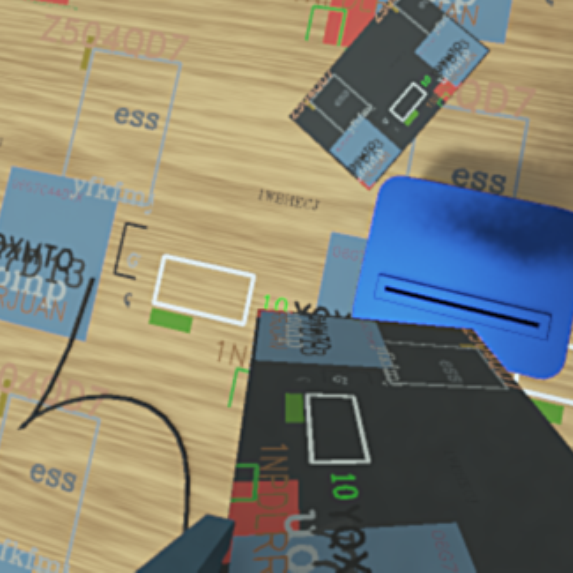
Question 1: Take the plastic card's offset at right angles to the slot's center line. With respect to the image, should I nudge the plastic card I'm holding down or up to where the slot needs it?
down
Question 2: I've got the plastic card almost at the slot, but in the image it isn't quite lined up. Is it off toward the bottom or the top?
top
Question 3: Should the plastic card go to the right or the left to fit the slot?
It should go to the right.
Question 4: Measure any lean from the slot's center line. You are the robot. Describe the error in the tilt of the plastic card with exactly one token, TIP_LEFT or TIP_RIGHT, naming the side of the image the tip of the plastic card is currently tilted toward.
TIP_LEFT
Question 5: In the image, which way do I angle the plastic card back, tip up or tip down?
Tip down
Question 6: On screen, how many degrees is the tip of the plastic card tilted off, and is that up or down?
10°, up
